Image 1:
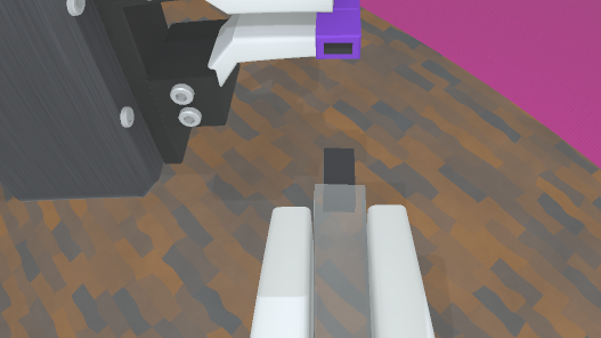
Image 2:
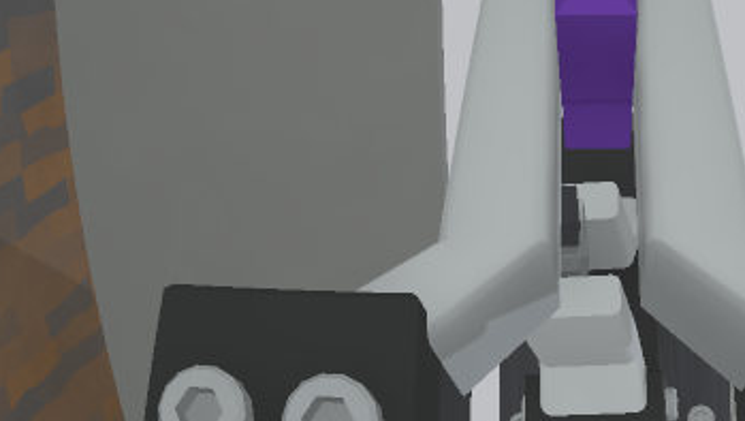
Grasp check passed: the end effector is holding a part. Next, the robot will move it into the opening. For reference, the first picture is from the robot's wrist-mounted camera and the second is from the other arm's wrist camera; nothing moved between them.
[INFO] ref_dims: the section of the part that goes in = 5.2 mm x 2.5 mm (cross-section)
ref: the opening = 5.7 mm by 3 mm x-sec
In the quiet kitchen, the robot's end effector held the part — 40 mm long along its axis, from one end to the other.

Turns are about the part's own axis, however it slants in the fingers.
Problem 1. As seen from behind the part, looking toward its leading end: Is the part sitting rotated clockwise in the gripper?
Yes

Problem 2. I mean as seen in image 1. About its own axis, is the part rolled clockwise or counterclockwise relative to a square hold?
Clockwise

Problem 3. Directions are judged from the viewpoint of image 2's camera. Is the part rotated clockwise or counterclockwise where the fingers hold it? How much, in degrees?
Counterclockwise, 5.0°
